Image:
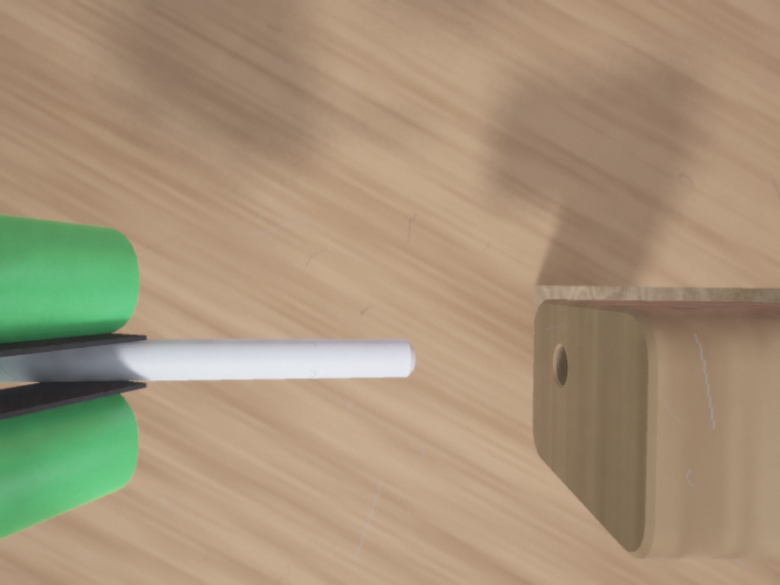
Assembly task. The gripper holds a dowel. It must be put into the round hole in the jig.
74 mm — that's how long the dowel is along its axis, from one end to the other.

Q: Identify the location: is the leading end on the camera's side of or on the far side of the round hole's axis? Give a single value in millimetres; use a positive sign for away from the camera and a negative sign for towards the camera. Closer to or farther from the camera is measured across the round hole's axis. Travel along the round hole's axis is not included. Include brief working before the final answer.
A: Leading end at [411, 357], round hole at [559, 365]
Gap along the axis ≈ 20.8 mm
Pushed straight in, it lands at [562, 359]
Its miss has a component of 3.2 px towards the camera
Scale that way ≈ 2.44 px/mm
Offset = 3.2 / 2.44 = 1.3 mm
Answer: -1.3

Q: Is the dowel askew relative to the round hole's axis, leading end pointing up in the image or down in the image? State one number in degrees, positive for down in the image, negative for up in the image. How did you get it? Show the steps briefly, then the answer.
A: Leading end at [411, 357]
30 mm back along its center line: [179, 359]
If it were straight, that would be at [191, 355]
The difference has a component of 4.2 px down in the image
At about 7.72 px/mm, that's 4.2 / 7.72 = 0.5 mm
Its rear end leans asin(0.5 / 30) = 1° that way, so its leading end points up in the image
Answer: -1

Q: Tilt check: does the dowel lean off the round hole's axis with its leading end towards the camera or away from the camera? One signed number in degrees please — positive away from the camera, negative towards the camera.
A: +11

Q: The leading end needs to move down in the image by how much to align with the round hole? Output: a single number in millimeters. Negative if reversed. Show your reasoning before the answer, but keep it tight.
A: Leading end at [411, 357], round hole at [559, 365]
Gap along the axis ≈ 20.8 mm
Pushed straight in, it lands at [562, 359]
Its miss has a component of 6.4 px up in the image
Scale that way ≈ 7.27 px/mm
Offset = 6.4 / 7.27 = 0.9 mm
Answer: +0.9
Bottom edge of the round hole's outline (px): [560, 385]
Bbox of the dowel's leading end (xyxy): [408, 344, 415, 370]
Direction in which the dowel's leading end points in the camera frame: [0.98, 0.02, 0.21]
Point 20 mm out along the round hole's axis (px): [417, 364]
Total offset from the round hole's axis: 1.6 mm
